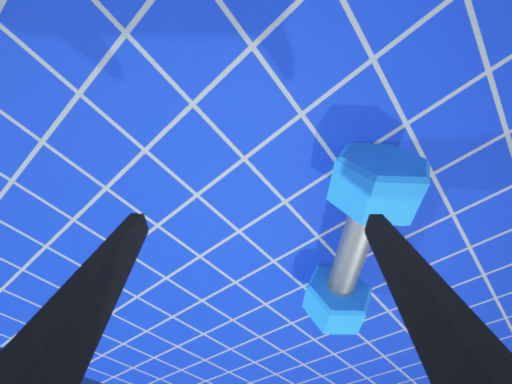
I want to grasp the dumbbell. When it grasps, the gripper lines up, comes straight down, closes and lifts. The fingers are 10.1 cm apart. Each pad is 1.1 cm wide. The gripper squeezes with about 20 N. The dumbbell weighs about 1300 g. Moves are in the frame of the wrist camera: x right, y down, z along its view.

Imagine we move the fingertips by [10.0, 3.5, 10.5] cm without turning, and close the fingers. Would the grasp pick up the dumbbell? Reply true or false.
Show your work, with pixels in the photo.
Open fingertips: [312, 247] and [427, 248]
Their height above the table: 2.5 cm
Way in: clear.
The fingers overlap it by 1.5 cm from their tips.
Width at the pads: 2.3 cm
Once gripped, the pads press on it head-on.
Weight: about 1300 g
Center of mass: [352, 250], 0.0 cm horizontally from the middle of where it's gripped
The pads can hold that.
Answer: true
